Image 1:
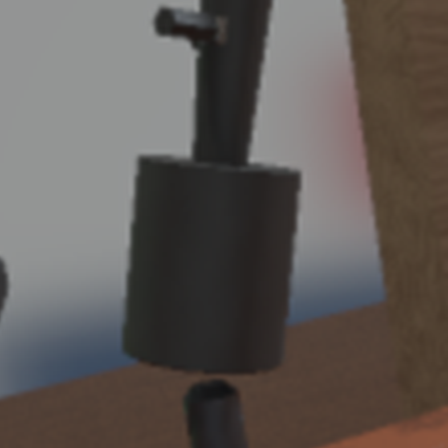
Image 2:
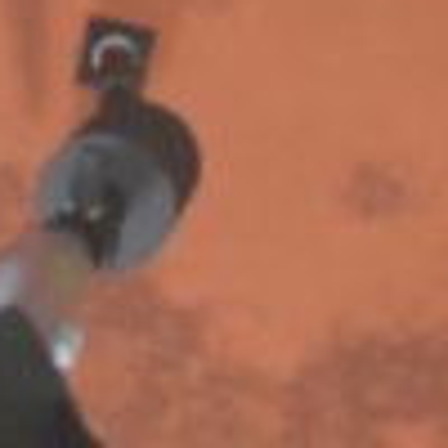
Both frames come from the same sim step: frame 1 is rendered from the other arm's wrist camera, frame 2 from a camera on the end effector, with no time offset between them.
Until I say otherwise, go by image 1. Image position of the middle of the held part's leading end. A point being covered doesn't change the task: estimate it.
(202, 356)

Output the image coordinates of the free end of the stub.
(208, 383)

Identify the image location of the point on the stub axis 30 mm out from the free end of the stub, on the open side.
(164, 105)

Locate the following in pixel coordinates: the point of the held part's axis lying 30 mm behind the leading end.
(227, 83)

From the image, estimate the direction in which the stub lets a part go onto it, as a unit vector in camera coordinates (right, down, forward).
[0.14, 0.98, 0.12]

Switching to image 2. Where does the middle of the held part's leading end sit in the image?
(138, 162)

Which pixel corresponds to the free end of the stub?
(123, 135)

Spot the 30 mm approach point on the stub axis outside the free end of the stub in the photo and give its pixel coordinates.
(126, 171)

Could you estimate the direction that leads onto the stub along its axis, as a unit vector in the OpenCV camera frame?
[0.00, -0.12, 0.99]

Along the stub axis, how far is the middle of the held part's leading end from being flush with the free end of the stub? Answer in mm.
2.3 mm

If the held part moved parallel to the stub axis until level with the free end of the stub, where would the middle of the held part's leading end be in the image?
(137, 159)

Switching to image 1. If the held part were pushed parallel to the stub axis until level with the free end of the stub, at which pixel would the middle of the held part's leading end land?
(205, 376)

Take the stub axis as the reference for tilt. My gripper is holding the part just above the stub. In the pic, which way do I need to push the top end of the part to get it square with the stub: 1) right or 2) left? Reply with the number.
2

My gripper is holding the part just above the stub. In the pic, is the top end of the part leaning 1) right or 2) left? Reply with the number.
1

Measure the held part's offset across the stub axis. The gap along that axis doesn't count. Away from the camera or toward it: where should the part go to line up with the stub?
Toward it

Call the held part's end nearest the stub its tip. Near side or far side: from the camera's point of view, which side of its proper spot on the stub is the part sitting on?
Far side

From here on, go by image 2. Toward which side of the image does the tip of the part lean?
Right

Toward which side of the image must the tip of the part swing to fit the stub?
Left
